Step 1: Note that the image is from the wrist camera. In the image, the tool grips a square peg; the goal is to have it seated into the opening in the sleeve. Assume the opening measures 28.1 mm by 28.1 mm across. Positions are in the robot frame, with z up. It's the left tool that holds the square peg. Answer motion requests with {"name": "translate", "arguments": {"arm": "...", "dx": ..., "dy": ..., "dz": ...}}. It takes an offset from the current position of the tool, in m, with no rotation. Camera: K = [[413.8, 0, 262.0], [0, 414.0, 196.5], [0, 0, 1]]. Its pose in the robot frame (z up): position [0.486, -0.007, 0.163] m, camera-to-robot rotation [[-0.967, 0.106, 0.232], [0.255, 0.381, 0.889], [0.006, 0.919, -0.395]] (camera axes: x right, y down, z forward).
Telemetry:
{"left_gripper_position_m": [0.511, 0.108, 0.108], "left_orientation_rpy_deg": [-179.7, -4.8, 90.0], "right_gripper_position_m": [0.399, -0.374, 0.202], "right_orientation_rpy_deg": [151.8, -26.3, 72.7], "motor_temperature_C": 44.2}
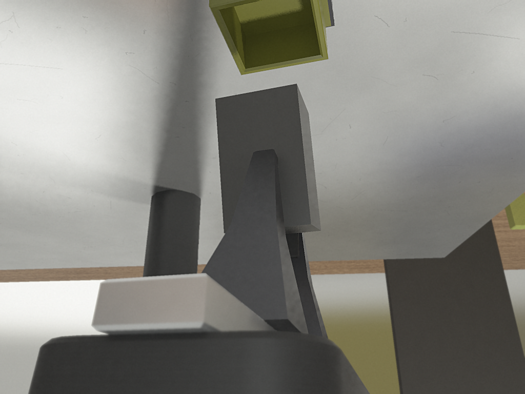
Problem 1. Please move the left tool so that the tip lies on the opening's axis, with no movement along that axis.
{"name": "translate", "arguments": {"arm": "left", "dx": -0.004, "dy": -0.003, "dz": 0.000}}
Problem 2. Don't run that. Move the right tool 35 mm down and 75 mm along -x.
{"name": "translate", "arguments": {"arm": "right", "dx": -0.075, "dy": 0.000, "dz": -0.035}}
